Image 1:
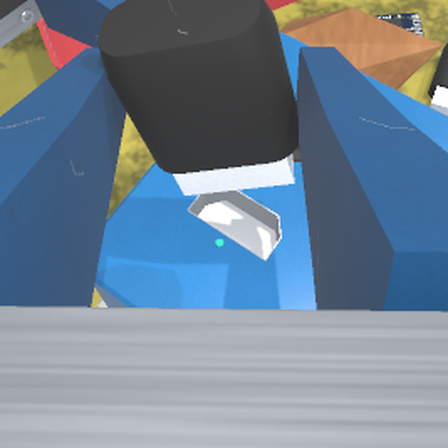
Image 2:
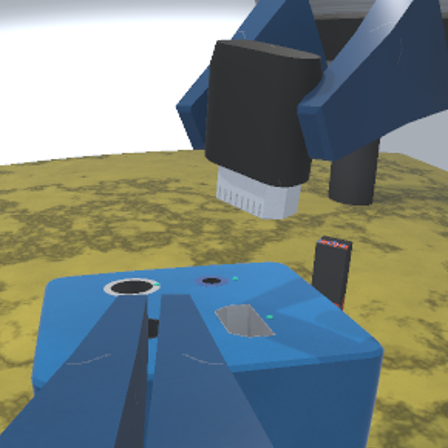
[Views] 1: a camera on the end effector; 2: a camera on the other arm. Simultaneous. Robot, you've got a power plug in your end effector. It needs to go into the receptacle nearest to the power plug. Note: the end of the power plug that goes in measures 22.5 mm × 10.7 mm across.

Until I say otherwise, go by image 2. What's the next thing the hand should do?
Swing the power plug's back end 5° to the left and 15° further from the camera, pivoting on its tip. Twist it 34° clockwise, as seen from its back end. Move the power plug 2 mm to the left and 2 mm nearer to the camera. Then push it straight in.
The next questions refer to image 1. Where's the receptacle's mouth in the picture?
(238, 216)
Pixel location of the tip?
(239, 168)
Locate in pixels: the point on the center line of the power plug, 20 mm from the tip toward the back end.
(214, 107)
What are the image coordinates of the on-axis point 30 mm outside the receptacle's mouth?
(239, 162)
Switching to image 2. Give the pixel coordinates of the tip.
(251, 203)
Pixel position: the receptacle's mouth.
(241, 320)
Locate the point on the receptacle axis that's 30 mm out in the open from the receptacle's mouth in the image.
(243, 215)
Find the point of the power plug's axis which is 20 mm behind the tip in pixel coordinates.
(259, 133)
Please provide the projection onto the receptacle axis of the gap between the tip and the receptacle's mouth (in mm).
33
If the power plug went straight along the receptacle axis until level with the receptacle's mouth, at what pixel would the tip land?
(248, 317)
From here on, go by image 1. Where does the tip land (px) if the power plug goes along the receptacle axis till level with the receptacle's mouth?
(237, 227)
